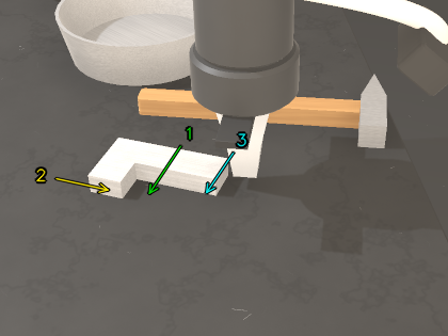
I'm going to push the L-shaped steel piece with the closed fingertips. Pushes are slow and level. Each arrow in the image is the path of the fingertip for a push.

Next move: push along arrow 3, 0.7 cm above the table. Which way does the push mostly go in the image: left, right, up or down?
down

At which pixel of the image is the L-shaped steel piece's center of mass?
(154, 168)

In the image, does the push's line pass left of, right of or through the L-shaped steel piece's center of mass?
Right of it

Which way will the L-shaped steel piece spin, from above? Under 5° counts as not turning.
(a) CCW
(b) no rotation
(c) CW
c
